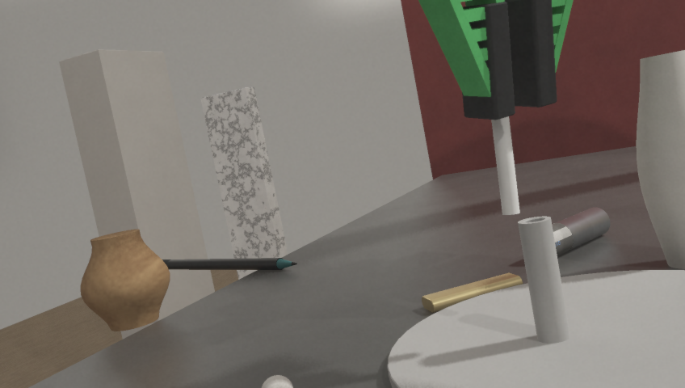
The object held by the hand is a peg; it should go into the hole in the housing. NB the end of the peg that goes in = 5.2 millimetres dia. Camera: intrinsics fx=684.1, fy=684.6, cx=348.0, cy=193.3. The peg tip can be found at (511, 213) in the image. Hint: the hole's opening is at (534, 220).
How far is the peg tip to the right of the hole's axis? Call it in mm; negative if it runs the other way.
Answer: -6.2

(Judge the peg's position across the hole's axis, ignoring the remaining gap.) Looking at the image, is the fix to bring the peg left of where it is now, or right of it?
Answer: The fix is to bring it right.

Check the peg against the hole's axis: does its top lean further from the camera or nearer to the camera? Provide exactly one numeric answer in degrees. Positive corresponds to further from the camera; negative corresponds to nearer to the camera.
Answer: 4

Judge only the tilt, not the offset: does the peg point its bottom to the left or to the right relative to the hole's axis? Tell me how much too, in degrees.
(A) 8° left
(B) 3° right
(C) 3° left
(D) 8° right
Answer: C

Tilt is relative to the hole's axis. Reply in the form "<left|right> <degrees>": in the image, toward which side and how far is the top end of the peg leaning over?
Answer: right 3

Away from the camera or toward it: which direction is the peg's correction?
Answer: Toward the camera.

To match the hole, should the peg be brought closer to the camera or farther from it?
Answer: Closer
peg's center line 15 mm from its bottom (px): (505, 164)
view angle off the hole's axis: 80°
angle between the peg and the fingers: 13°
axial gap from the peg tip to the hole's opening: 1.8 mm
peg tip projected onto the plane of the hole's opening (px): (512, 219)
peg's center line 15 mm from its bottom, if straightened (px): (502, 164)
